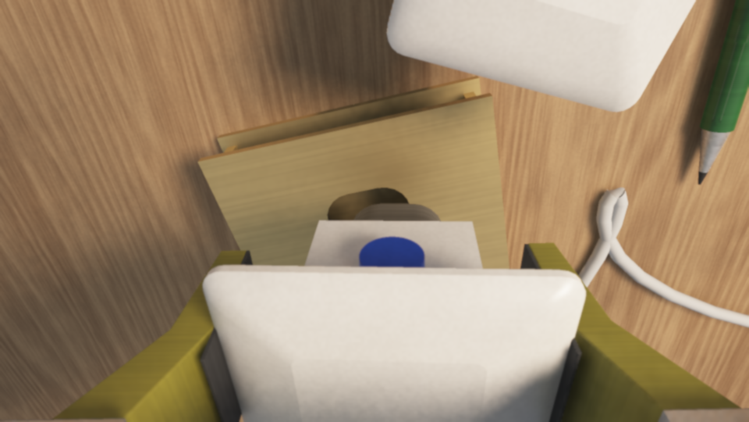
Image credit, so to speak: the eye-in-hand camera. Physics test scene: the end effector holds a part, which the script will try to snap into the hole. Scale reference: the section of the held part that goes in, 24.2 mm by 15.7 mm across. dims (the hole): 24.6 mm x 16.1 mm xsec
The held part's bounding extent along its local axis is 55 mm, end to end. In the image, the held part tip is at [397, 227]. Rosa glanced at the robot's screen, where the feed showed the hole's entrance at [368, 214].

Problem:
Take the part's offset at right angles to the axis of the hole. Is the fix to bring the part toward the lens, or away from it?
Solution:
Away from the lens, 2 mm.
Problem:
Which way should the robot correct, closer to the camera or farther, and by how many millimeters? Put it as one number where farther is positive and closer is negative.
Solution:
+2 mm
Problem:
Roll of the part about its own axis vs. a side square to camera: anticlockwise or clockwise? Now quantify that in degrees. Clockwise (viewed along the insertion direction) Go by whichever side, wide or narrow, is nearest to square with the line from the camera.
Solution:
3° anticlockwise
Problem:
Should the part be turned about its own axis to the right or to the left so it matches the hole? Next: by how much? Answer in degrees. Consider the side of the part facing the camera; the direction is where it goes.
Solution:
11° left
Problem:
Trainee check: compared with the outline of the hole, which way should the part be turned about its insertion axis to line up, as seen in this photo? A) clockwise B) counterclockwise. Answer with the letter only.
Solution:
B
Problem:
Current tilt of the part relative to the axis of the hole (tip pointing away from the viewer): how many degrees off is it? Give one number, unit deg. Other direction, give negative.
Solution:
0
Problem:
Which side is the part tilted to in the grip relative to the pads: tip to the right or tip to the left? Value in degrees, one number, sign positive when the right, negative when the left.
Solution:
4
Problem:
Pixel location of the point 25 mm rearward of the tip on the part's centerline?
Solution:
[394, 289]
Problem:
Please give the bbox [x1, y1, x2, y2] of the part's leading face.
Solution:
[354, 203, 439, 250]
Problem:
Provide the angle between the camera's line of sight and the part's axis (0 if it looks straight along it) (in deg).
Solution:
33
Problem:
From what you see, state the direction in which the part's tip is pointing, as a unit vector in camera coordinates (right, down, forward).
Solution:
[0.07, -0.52, 0.85]
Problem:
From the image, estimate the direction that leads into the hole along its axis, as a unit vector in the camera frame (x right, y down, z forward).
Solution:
[0.01, -0.52, 0.85]
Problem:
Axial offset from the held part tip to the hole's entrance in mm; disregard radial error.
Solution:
11 mm
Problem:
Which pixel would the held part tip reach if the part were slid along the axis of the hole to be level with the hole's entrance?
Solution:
[395, 206]
